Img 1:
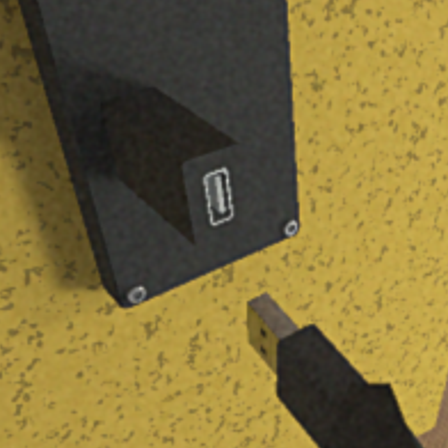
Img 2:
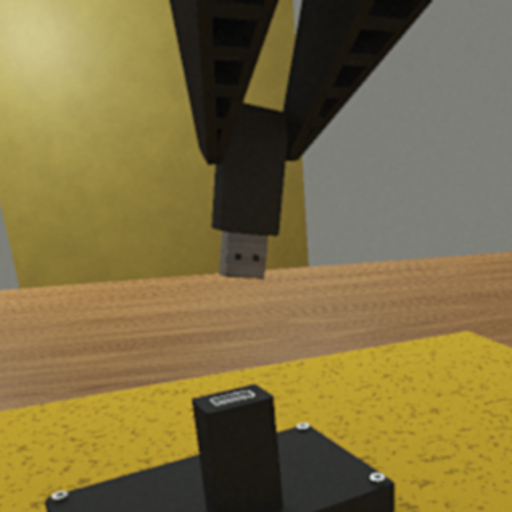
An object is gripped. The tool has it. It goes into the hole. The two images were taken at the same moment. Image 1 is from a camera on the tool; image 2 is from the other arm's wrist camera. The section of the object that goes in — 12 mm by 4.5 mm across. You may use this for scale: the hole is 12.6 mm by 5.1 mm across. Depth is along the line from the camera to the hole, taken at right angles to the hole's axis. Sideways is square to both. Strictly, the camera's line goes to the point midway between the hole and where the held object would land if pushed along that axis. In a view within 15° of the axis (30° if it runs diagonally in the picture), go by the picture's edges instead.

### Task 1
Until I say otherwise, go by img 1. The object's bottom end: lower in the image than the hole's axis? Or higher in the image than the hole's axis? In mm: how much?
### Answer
14.1 mm lower
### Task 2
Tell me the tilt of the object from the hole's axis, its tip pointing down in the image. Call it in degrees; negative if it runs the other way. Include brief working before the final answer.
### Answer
Tip at (256, 317)
20 mm back along its center line: (319, 390)
If it were straight, that would be at (321, 375)
The difference has a component of 13.3 px down in the image
At about 5.79 px/mm, that's 13.3 / 5.79 = 2.3 mm
Its back end leans asin(2.3 / 20) = 7° that way, so its tip points up in the image
Answer: -7
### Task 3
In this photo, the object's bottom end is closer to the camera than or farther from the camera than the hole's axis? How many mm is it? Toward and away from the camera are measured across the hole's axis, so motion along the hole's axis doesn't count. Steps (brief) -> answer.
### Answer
Img 1: tip at (256, 317), hole at (218, 197)
Img 2: tip at (242, 277), hole at (232, 397)
Let g be the gap along the axis, d the offset away from img 1's camera, and s the offset downward in img 1
s ≈ 14.1 mm
In img 1 it looks 18.6 mm out along the axis: 0.64 g + 0.77 d - 0.05 s = 18.6
In img 2 it looks 32.8 mm out along the axis: 0.94 g + 0.29 d - 0.21 s = 32.8
Solving: g = 40.8 mm, d = -8.8 mm
Answer: 8.8 mm closer
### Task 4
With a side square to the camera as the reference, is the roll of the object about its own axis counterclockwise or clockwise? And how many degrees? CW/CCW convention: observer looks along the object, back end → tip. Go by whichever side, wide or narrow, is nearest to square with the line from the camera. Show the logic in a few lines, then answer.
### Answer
Across its tip, its midline runs from (246, 322) to (266, 312)
Square to the camera, that would run from (247, 324) to (265, 309)
So it's rolled about 24° clockwise
Answer: 24° clockwise
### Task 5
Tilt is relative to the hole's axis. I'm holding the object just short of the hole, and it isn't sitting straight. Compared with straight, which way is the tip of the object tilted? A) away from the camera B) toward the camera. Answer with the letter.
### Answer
B
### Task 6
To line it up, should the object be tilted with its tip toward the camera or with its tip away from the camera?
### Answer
Tilt it 8° with its tip away from the camera.
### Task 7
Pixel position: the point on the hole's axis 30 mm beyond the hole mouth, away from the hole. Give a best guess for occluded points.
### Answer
(294, 255)
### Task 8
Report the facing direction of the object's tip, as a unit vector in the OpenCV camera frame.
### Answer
[-0.63, -0.64, 0.45]
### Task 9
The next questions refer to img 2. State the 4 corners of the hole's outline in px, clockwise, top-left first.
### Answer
(211, 399), (247, 391), (253, 395), (217, 404)
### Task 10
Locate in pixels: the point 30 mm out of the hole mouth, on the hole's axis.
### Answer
(222, 306)
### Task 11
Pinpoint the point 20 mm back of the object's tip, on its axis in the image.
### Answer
(247, 202)
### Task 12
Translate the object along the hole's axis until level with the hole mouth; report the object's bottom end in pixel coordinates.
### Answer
(255, 413)
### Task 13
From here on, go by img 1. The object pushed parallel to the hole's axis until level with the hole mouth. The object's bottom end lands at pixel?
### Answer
(153, 224)
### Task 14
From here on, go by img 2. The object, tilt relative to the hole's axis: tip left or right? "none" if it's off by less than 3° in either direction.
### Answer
Left
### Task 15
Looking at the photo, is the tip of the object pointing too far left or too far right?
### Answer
It's pointing too far left.
